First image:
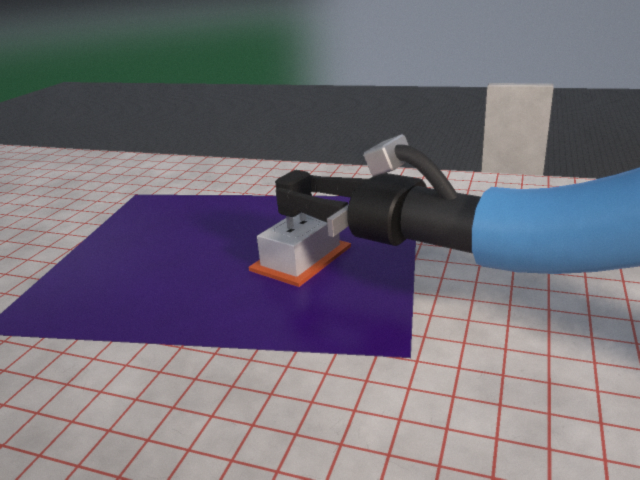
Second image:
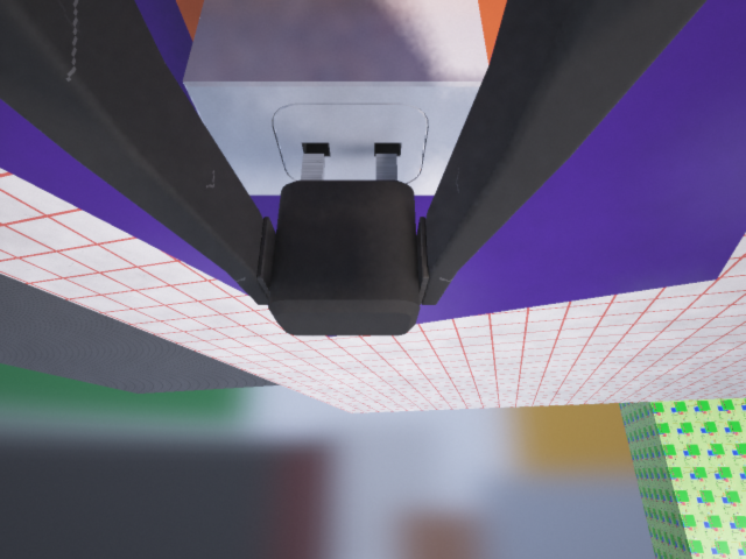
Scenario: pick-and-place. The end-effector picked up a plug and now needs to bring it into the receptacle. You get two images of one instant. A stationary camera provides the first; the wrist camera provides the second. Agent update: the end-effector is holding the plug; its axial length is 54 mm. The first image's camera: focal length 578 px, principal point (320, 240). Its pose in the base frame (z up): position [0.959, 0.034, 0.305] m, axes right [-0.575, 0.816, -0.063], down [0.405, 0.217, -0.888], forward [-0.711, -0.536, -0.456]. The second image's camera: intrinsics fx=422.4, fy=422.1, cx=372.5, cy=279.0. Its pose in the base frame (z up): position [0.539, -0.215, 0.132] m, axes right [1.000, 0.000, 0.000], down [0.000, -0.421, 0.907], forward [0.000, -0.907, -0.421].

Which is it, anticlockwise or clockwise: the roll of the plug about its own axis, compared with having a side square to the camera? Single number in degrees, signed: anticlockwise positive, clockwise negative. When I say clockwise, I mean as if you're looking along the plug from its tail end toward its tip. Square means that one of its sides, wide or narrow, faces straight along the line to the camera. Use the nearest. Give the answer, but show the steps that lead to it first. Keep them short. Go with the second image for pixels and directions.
Across its tip, its midline runs from (304, 156) to (396, 156)
Square to the camera, that would run from (303, 154) to (396, 159)
So it's rolled about 4° anticlockwise
=> 4

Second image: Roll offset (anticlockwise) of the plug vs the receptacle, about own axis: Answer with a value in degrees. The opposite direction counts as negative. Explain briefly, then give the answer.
Across its tip, its midline runs from (304, 156) to (396, 156)
Matched to the receptacle, that would run from (304, 156) to (396, 156)
So it's rolled about 0°
=> 0
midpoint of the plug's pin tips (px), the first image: (297, 223)
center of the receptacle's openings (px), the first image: (296, 226)
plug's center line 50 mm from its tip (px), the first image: (293, 179)
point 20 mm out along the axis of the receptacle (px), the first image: (295, 209)
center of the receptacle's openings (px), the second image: (352, 149)
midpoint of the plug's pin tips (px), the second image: (350, 156)
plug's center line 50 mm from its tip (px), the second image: (345, 309)
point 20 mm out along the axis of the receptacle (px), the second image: (350, 203)
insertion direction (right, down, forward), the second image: [0.00, -0.91, 0.42]
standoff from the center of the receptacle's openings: 2.7 mm
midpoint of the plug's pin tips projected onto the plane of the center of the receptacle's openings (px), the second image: (350, 149)
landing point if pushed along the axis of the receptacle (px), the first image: (297, 226)
